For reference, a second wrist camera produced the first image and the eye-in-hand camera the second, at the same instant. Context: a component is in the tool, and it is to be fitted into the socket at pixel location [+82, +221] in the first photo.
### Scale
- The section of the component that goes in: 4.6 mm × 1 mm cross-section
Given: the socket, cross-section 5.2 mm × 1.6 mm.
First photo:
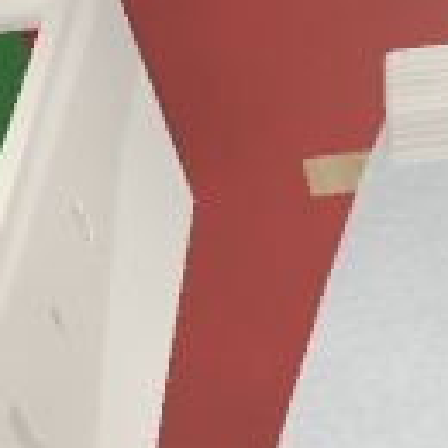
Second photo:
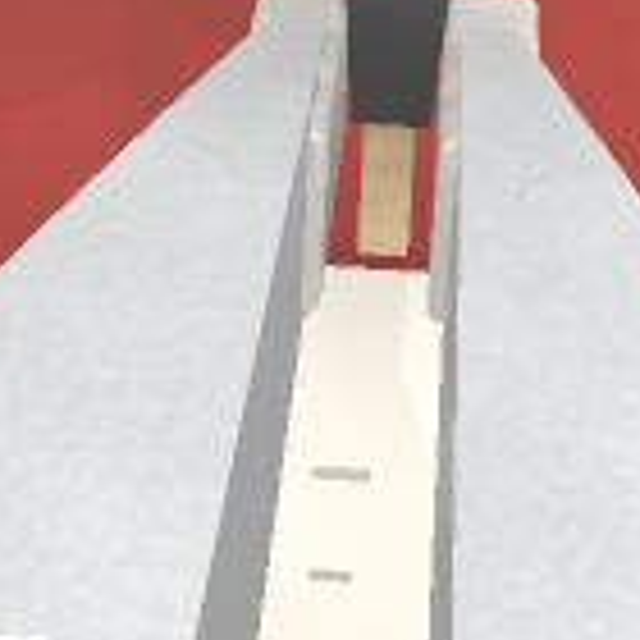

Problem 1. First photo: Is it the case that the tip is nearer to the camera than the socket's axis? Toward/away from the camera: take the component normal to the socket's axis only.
No
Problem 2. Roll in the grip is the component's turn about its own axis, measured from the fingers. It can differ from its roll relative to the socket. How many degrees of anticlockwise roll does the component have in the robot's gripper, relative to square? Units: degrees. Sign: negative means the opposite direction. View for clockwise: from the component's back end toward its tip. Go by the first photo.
0
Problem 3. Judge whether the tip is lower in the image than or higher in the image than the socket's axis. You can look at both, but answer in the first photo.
Higher
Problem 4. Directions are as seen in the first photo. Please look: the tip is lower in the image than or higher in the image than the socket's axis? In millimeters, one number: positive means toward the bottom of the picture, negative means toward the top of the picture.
-1.9
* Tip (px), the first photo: (308, 178)
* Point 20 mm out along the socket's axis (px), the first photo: (290, 200)
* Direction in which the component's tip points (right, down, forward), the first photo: [-0.99, 0.14, 0.09]
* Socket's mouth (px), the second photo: (341, 472)
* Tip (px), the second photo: (382, 252)
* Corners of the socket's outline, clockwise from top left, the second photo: (313, 463), (369, 467), (368, 481), (312, 476)
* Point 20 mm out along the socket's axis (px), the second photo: (351, 294)
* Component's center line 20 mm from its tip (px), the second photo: (394, 55)
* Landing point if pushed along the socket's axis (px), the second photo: (370, 434)
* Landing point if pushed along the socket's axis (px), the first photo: (99, 199)
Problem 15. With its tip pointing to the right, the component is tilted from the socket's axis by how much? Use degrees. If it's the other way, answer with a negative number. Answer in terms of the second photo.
0
